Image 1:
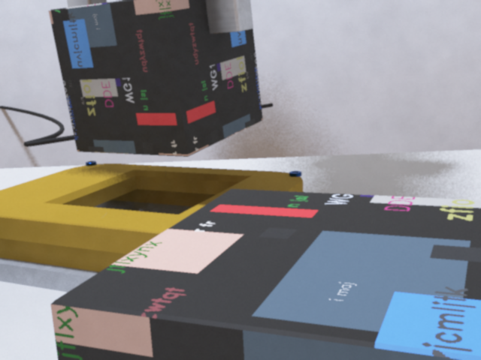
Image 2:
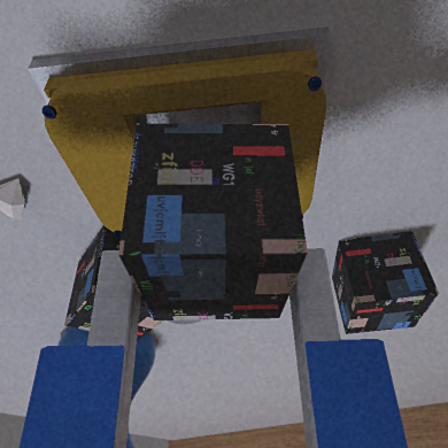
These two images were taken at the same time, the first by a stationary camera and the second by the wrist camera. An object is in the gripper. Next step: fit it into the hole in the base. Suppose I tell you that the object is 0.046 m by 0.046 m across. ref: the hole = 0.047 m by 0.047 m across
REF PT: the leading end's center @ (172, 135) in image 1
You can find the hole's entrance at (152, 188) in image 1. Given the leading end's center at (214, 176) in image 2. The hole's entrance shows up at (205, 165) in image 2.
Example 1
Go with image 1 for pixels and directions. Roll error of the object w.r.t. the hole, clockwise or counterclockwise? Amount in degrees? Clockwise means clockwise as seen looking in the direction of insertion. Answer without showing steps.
6° clockwise

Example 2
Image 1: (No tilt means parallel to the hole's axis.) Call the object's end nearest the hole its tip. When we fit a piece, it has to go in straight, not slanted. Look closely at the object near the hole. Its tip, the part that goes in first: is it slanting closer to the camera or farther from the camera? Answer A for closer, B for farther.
B

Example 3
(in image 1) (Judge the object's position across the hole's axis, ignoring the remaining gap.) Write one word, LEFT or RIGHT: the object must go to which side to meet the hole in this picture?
LEFT

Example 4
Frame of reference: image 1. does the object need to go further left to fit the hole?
yes

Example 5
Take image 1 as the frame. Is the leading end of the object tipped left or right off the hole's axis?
right

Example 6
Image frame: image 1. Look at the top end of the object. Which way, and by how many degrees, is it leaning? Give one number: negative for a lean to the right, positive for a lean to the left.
+4°

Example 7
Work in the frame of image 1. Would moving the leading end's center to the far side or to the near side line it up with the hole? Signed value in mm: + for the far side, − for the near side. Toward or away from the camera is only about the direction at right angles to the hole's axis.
-5.0

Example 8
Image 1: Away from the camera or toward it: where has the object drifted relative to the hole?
Away from it

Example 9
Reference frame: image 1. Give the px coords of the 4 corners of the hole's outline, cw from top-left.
(52, 201), (135, 171), (243, 177), (176, 212)

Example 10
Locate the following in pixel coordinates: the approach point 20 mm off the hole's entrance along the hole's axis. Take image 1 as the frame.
(147, 130)

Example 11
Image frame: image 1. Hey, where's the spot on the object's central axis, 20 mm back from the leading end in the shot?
(163, 78)

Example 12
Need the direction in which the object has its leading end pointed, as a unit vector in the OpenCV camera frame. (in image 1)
[0.12, 0.95, 0.30]

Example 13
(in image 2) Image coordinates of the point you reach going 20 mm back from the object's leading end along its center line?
(214, 222)

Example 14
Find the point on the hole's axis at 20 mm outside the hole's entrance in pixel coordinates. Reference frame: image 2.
(206, 201)

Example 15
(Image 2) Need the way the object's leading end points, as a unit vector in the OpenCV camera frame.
[-0.03, -0.89, 0.45]

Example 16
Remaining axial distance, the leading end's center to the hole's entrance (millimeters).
17.0 mm

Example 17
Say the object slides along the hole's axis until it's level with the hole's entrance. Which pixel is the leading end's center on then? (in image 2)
(213, 146)

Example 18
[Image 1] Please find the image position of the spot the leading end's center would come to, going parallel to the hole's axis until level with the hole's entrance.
(176, 183)
